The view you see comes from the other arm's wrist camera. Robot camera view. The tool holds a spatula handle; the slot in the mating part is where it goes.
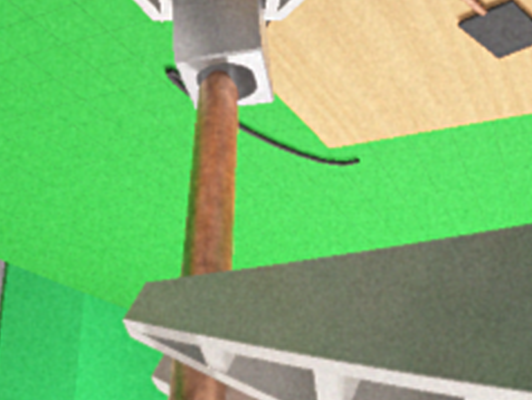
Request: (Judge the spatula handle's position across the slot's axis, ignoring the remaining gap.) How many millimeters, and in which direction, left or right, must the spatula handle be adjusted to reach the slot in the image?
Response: 1 mm, right
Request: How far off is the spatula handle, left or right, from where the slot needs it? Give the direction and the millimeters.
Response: 1 mm left
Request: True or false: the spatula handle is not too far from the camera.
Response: True
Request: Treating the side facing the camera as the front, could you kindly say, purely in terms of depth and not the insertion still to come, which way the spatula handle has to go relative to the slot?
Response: Toward the back
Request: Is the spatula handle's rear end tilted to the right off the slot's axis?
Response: no
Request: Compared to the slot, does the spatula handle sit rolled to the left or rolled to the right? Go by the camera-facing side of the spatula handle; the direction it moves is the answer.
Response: right
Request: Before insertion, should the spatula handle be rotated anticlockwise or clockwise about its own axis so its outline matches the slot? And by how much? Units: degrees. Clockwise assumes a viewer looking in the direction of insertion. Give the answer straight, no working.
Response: 9° anticlockwise
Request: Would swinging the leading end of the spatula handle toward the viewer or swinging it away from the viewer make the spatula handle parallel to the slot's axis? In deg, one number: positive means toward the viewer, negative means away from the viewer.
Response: 22
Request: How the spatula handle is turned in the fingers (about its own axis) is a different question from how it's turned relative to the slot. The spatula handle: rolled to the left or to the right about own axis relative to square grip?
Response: right
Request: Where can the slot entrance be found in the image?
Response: (227, 83)
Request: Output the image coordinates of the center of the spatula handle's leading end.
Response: (219, 84)
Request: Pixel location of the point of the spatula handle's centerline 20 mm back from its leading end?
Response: (213, 184)
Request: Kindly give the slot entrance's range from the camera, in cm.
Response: 10.9 cm
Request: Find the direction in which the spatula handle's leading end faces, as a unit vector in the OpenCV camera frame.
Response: [0.09, -0.74, 0.66]
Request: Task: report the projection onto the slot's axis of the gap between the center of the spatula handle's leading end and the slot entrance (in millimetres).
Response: 1
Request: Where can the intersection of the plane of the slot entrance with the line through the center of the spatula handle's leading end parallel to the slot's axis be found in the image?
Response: (218, 77)
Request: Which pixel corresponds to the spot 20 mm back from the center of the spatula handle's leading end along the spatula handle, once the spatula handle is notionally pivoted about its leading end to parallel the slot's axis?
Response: (227, 214)
